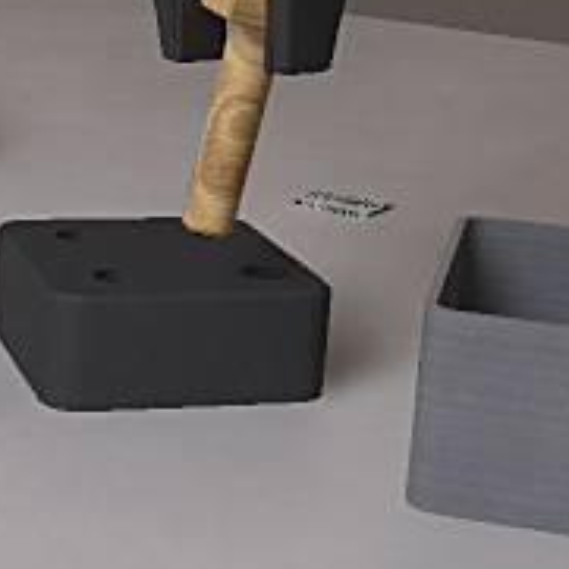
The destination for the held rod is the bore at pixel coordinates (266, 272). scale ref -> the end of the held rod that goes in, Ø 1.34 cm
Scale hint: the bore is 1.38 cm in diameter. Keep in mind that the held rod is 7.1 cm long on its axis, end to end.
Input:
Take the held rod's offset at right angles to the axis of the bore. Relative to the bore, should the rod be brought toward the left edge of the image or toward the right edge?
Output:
It should be brought toward the right edge.
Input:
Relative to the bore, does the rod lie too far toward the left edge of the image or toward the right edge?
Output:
It lies too far toward the left edge.
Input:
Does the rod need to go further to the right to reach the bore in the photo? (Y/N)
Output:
Y
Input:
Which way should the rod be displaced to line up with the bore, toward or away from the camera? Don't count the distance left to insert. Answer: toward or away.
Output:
away
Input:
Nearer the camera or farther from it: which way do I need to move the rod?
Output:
Farther from it.
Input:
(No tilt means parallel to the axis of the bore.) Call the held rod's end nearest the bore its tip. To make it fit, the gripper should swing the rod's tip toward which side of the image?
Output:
Right
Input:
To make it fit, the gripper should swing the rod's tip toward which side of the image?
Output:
Right
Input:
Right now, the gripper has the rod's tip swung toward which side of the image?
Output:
Left
